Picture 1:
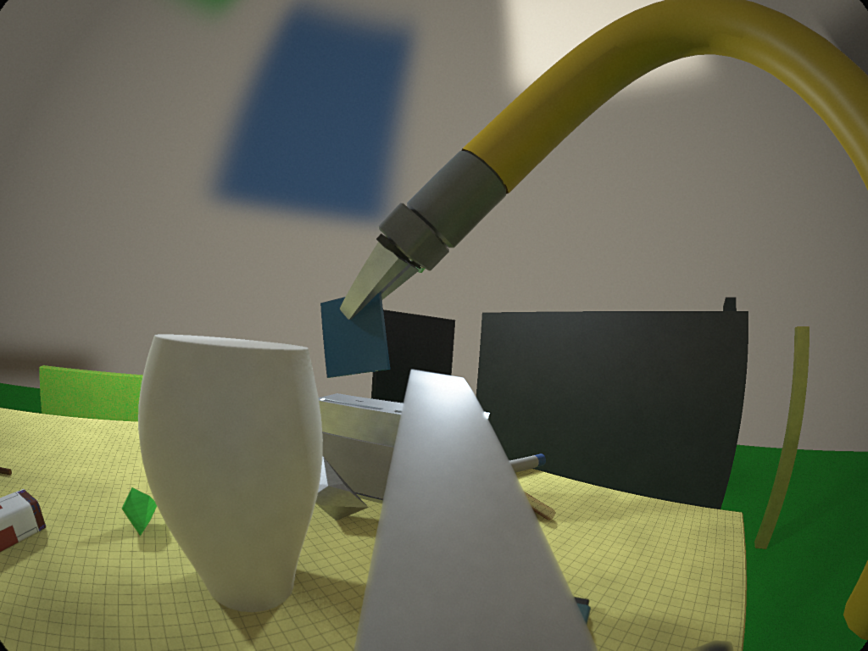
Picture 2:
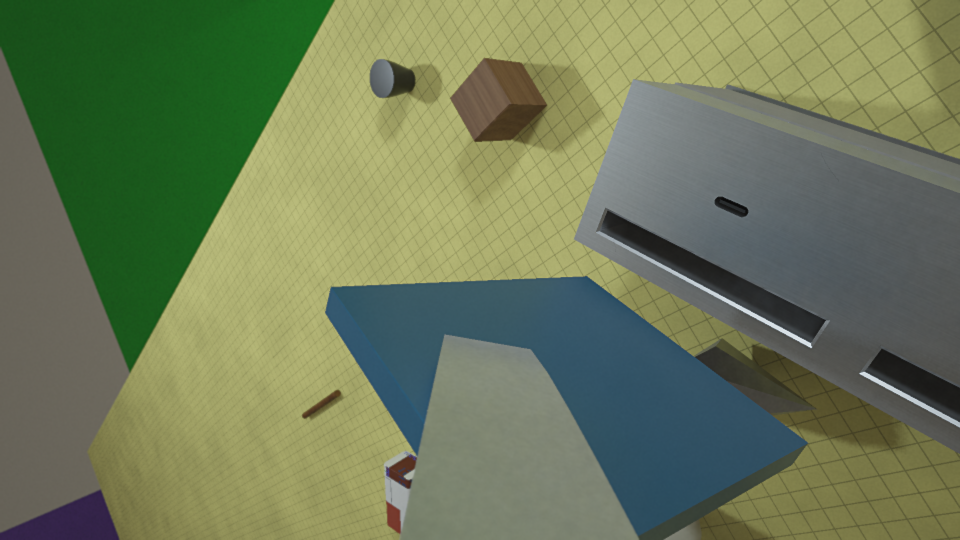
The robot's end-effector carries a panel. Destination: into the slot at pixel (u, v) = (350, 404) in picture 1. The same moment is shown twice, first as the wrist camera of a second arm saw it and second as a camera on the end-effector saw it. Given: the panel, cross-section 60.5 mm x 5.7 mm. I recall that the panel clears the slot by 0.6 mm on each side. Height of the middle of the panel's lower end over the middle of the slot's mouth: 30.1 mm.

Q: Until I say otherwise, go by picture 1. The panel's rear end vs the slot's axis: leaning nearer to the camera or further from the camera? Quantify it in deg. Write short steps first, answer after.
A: If it were straight, the panel would be seen about 84° from end-on
It's seen about 94° from end-on
Its rear end leans 94 - 84 = 10° further from the camera, so its leading end points nearer to the camera
Answer: 10° further
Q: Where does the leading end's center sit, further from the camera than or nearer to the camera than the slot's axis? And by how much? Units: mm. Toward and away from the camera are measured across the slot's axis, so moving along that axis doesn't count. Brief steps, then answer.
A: Picture 1: leading end at (357, 373), slot at (350, 404)
Picture 2: leading end at (674, 355), slot at (698, 271)
Let g be the gap along the axis, d the offset away from picture 1's camera, and s the offset to the right in picture 1
s ≈ 4.6 mm
In picture 1 it looks 26.8 mm out along the axis: 0.98 g + 0.2 d = 26.8
In picture 2 it looks 13.4 mm across the axis (down is positive): -0.84 d + 0.54 s = 13.4
Solving: g = 30.0 mm, d = -13.0 mm
Answer: 13.0 mm nearer
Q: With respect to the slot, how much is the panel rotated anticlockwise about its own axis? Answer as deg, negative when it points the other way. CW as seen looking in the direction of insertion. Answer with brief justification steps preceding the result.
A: Across its leading end, its midline runs from (328, 377) to (389, 369)
Matched to the slot, that would run from (328, 377) to (389, 369)
So it's rolled about 0°
Answer: 0
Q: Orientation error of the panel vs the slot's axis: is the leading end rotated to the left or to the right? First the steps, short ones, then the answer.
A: Leading end at (357, 373)
30 mm back along its center line: (353, 340)
If it were straight, that would be at (359, 339)
The difference has a component of 6.1 px to the left
At about 1.13 px/mm, that's 6.1 / 1.13 = 5.4 mm
Its rear end leans asin(5.4 / 30) = 10° that way, so its leading end points to the right
Answer: Right
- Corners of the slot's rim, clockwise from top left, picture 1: (320, 399), (324, 398), (382, 408), (379, 409)
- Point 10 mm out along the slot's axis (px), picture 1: (351, 393)
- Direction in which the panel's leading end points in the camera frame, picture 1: [0.14, 0.97, -0.18]
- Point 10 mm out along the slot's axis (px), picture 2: (684, 279)
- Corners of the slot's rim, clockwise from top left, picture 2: (606, 210), (825, 321), (810, 344), (598, 231)
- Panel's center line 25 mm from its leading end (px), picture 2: (603, 370)
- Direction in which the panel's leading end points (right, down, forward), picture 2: [0.78, -0.02, 0.63]
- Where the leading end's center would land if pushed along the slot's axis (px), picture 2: (717, 319)
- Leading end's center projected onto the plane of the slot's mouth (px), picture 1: (355, 407)
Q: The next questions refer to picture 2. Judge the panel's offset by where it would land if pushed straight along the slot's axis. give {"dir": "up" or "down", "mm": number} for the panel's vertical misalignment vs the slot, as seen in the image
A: {"dir": "down", "mm": 12.2}
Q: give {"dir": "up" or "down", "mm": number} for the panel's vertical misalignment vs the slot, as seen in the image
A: {"dir": "down", "mm": 12.2}
